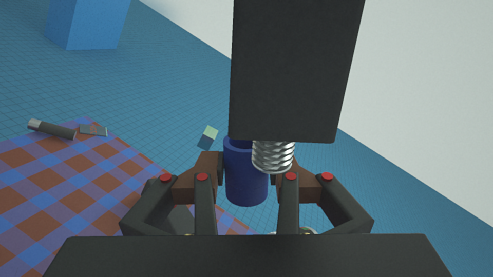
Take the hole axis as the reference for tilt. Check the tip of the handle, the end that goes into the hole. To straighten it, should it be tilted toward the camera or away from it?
Toward the camera
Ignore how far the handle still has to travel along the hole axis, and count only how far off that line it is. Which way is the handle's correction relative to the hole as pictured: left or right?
Left
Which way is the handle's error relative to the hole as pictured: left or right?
Right
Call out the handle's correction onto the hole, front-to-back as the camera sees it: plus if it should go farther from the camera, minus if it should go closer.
+24.6 mm
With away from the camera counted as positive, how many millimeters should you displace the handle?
24.6 mm
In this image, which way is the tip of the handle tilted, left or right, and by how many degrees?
Left, 3 degrees
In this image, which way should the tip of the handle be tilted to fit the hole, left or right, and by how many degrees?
Right, 3 degrees
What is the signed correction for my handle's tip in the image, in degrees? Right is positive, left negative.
3°
